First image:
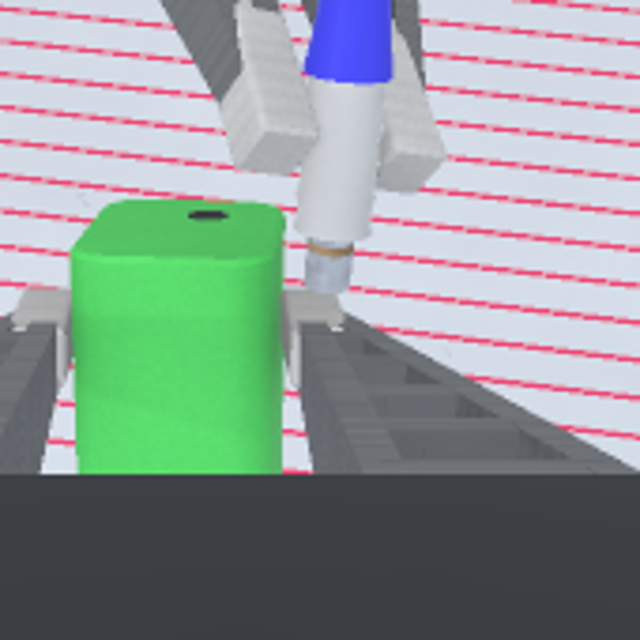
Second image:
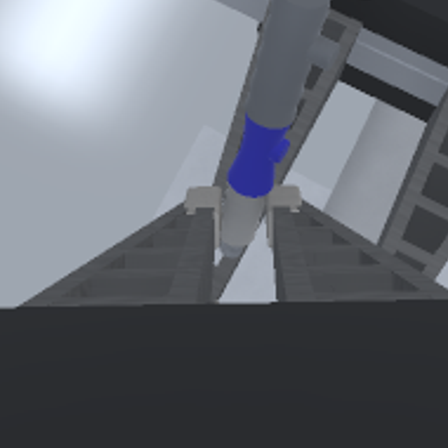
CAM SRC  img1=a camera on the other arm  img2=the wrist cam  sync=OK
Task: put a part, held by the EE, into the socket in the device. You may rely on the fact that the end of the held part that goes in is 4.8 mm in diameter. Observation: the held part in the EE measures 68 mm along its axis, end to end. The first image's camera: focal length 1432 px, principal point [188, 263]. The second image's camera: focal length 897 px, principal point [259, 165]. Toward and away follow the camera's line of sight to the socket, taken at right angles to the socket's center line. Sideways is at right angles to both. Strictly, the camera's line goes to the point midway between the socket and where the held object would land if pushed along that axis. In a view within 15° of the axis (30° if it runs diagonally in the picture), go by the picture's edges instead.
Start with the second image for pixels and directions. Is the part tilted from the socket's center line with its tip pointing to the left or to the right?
right
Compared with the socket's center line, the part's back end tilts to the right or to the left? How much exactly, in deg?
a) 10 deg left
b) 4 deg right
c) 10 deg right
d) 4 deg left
d
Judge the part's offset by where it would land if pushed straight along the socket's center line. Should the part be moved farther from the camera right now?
No
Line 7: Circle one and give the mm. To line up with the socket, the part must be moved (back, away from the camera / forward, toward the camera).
Forward, toward the camera, 31.9 mm
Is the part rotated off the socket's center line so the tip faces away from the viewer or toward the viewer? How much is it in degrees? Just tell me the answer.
4 deg toward
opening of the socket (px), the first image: [208, 215]
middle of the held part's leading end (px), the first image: [326, 286]
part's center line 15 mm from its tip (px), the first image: [340, 148]
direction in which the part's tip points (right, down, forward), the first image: [-0.06, 0.94, 0.35]
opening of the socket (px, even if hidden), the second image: [219, 401]
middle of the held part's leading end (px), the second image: [230, 248]
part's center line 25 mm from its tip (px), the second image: [252, 171]
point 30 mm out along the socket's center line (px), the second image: [254, 332]
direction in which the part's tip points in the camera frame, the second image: [-0.19, 0.66, 0.73]
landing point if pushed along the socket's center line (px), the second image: [230, 249]
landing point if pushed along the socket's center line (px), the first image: [326, 289]
